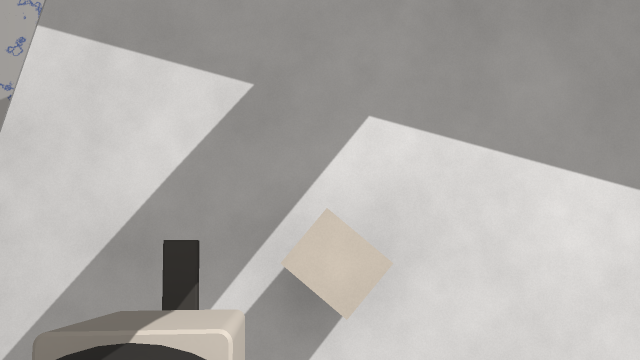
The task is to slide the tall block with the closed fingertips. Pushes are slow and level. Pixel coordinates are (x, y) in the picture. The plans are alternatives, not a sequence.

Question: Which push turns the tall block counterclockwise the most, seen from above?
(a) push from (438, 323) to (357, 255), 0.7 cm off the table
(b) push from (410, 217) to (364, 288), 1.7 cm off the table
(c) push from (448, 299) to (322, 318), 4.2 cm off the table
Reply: (a)
